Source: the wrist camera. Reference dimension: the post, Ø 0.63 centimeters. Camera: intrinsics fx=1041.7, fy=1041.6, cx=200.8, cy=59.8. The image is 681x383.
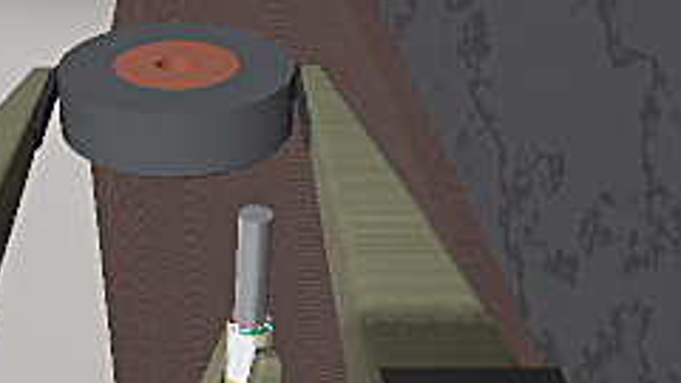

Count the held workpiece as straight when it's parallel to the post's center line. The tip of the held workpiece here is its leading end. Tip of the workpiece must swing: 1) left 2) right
1

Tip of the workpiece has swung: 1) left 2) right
2

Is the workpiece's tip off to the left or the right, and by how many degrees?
The right, 2°

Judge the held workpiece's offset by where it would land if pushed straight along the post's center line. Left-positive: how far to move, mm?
-15.1 mm

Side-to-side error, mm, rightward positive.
-15.1 mm
